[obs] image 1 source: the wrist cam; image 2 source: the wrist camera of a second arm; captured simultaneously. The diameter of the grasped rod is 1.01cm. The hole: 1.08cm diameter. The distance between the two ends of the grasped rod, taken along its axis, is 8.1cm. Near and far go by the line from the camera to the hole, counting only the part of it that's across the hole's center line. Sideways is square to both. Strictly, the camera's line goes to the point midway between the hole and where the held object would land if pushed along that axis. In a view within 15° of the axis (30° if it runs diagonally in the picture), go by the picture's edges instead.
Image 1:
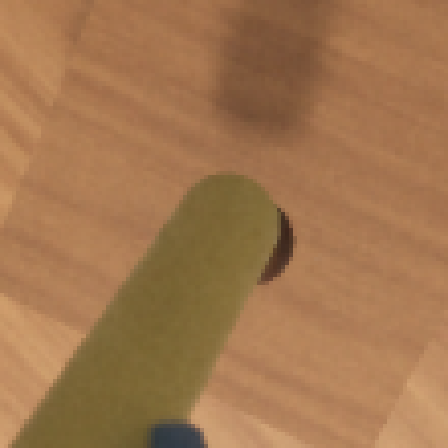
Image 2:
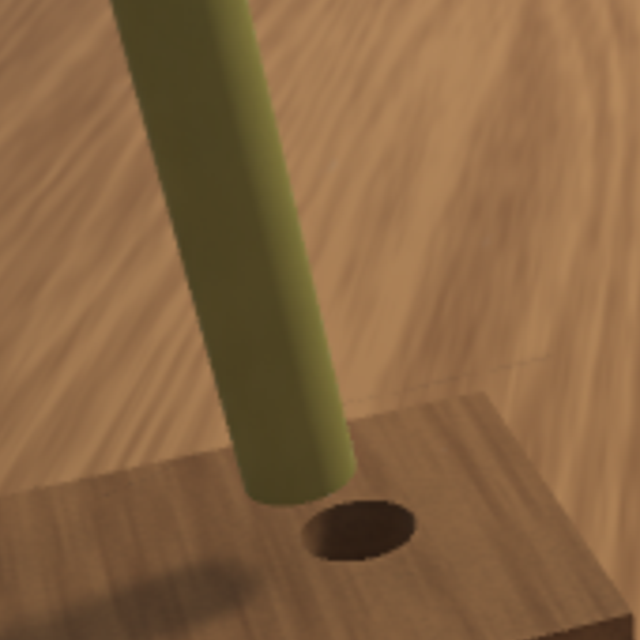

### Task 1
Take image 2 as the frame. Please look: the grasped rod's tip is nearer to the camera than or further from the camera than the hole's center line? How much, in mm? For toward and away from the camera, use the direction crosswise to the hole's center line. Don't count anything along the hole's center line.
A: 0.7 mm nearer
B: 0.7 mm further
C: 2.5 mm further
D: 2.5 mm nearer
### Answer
D

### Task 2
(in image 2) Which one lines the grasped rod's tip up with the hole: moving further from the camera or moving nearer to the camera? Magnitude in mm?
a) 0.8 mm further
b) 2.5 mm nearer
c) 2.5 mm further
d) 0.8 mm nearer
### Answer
c
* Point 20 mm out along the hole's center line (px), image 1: [203, 319]
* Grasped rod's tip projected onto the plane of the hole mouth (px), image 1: [243, 193]
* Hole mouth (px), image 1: [242, 238]
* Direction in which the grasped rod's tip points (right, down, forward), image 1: [0.27, -0.24, 0.93]
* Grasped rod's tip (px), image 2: [300, 474]
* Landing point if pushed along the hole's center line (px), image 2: [313, 551]

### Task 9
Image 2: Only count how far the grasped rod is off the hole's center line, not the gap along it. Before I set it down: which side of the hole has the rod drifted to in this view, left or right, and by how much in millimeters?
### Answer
Left, 4.3 millimeters

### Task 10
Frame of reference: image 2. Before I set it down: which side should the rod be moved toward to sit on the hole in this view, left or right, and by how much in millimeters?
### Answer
Right, 4.3 millimeters
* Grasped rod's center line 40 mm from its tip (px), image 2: [189, 38]
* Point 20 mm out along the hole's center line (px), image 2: [327, 334]
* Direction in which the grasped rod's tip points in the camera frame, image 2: [0.12, 0.82, 0.56]

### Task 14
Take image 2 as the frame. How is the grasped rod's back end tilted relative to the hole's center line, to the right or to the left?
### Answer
Left

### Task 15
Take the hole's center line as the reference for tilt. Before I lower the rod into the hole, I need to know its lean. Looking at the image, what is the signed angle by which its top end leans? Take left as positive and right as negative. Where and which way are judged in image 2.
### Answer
4°
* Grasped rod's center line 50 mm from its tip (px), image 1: [105, 430]
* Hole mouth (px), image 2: [358, 530]
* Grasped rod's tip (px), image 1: [228, 222]
